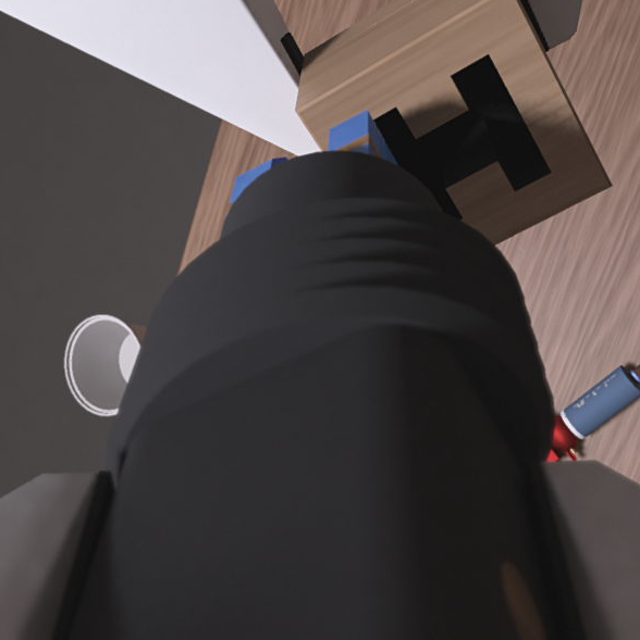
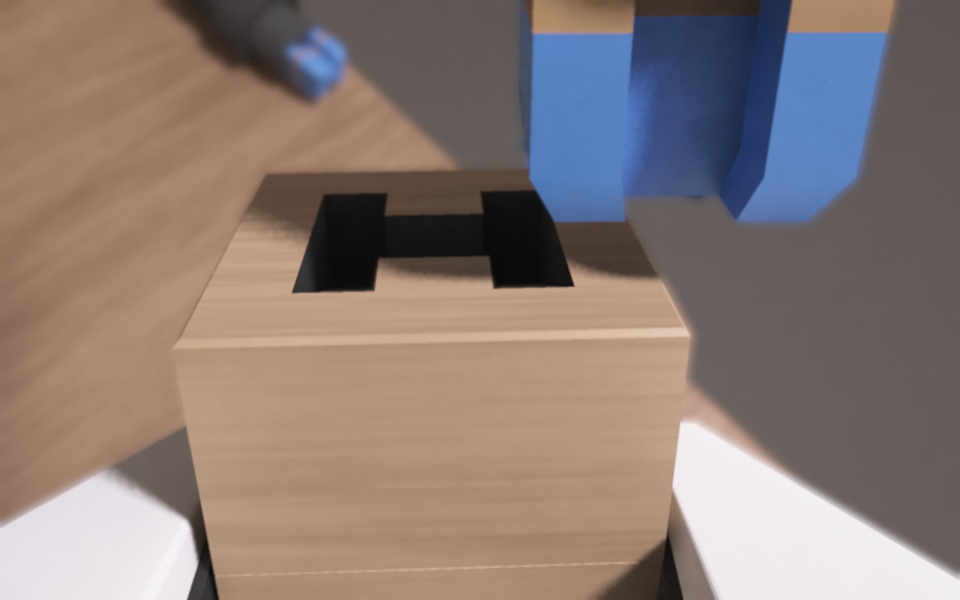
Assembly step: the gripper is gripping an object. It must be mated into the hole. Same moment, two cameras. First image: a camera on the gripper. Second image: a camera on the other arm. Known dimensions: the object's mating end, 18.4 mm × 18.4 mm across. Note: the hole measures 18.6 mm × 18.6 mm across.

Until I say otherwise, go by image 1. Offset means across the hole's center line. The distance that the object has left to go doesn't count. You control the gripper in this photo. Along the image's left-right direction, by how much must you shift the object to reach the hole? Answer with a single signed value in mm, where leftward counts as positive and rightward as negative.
-15.9 mm
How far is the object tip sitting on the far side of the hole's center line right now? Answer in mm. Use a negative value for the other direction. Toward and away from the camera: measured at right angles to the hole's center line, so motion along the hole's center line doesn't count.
1.9
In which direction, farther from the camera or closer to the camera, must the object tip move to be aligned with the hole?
closer
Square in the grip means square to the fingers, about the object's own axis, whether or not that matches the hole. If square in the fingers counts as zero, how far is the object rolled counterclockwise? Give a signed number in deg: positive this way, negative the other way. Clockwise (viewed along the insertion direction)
27
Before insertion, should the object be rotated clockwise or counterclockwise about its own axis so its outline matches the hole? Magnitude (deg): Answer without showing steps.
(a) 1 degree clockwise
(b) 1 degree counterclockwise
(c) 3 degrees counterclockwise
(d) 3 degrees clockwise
c
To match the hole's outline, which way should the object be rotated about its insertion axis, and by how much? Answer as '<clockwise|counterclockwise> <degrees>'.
counterclockwise 3
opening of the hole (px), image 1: [456, 150]
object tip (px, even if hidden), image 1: [337, 193]
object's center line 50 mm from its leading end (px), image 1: [325, 443]
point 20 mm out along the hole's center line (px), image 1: [472, 217]
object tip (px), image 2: [657, 179]
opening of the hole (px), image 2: [434, 234]
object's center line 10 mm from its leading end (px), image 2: [672, 26]
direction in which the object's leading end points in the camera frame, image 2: [0.01, 0.89, 0.46]
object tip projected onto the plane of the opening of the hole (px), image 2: [650, 258]
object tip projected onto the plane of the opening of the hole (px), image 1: [338, 175]
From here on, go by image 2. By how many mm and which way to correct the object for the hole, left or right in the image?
15.7 mm left
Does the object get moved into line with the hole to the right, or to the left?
left
